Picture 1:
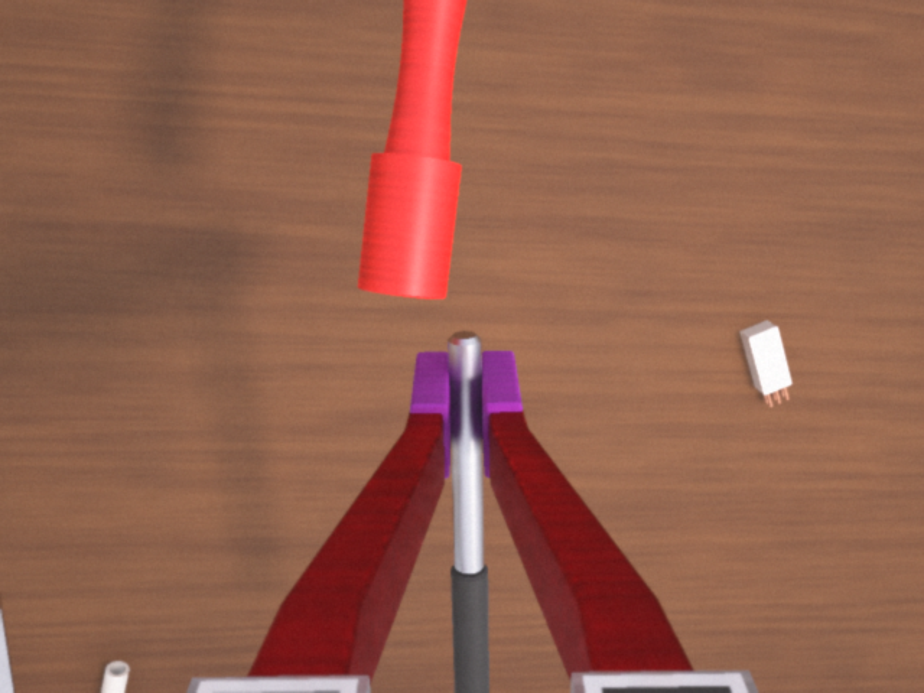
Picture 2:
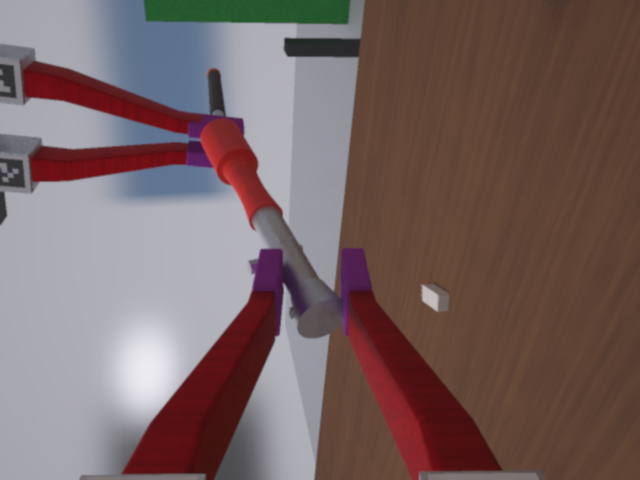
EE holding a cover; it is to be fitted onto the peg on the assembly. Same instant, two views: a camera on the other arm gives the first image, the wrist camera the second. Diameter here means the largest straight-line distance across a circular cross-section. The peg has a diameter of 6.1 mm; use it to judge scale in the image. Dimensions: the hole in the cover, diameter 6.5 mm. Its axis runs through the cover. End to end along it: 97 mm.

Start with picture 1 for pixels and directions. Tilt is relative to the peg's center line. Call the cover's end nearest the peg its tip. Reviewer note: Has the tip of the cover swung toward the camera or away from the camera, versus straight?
The tip has swung 14° toward the camera.

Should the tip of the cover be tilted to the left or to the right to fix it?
The tip should be tilted to the right.

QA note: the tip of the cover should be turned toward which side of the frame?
Right

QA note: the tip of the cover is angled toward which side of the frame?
Left

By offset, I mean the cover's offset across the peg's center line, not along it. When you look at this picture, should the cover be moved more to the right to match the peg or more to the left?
right

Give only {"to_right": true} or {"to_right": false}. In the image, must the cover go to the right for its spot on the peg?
{"to_right": true}

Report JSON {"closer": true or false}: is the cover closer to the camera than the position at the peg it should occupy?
{"closer": true}

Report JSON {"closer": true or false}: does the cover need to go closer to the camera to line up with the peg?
{"closer": false}
